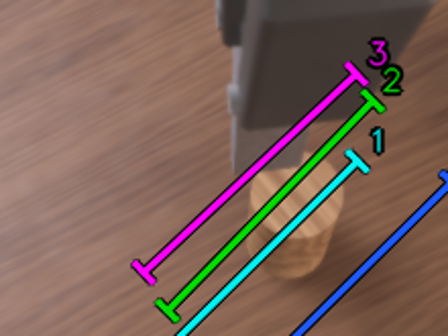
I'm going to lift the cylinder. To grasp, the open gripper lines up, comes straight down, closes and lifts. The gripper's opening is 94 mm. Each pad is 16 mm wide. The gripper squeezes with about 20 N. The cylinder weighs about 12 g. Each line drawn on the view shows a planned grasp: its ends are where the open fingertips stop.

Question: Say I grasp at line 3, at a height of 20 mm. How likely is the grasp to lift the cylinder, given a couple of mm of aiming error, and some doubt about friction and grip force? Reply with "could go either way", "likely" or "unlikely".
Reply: unlikely
